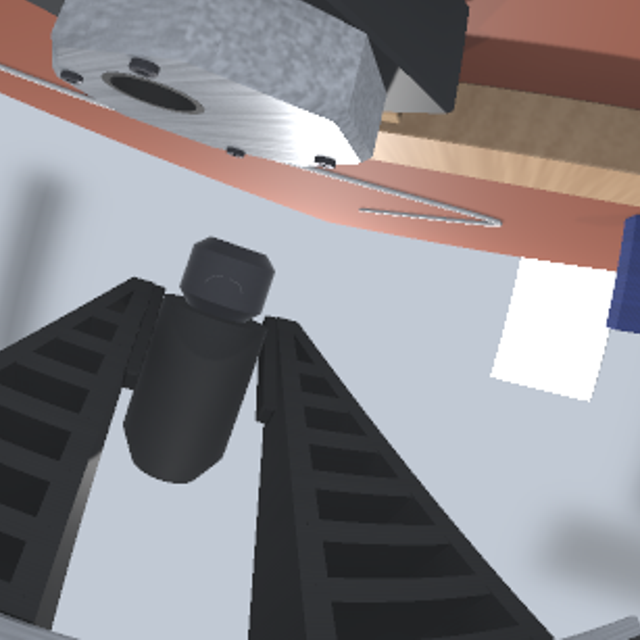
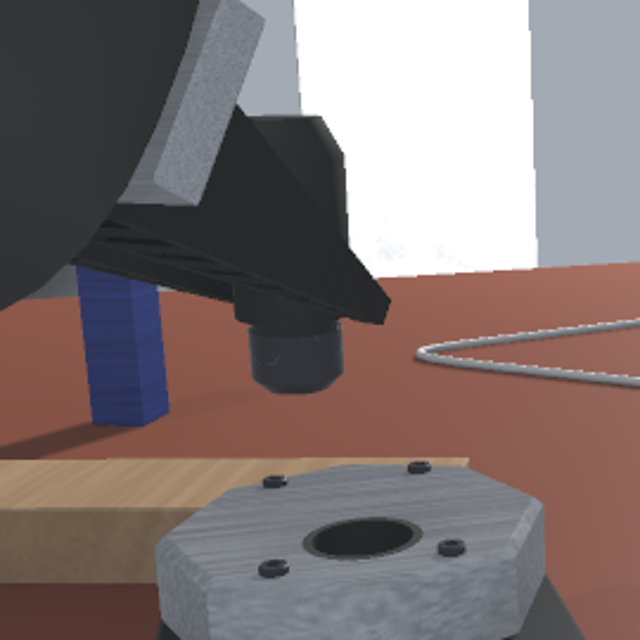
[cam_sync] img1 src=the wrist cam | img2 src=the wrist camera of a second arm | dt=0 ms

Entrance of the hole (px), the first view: [152, 94]
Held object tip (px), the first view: [238, 246]
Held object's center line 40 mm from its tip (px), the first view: [177, 427]
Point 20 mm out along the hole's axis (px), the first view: [119, 196]
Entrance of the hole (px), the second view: [362, 537]
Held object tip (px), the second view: [299, 386]
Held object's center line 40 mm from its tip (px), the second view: [285, 172]
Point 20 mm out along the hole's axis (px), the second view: [355, 426]
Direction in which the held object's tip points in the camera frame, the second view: [0.01, 0.97, 0.24]
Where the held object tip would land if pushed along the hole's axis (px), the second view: [307, 500]
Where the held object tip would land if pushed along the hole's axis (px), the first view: [269, 139]
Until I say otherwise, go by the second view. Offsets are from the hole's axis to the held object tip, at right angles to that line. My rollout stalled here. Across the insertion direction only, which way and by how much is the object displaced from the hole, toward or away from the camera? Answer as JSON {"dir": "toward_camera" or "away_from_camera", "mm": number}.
{"dir": "away_from_camera", "mm": 23.7}
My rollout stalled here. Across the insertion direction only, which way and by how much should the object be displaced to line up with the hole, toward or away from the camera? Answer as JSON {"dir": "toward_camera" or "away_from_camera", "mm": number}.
{"dir": "toward_camera", "mm": 23.7}
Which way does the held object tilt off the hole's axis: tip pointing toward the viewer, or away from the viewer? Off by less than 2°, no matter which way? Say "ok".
Away
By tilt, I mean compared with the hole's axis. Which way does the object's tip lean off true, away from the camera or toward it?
Away
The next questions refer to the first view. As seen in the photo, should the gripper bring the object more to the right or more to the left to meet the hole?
It should bring it more to the left.
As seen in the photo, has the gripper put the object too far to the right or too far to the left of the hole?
It has put it too far to the right.
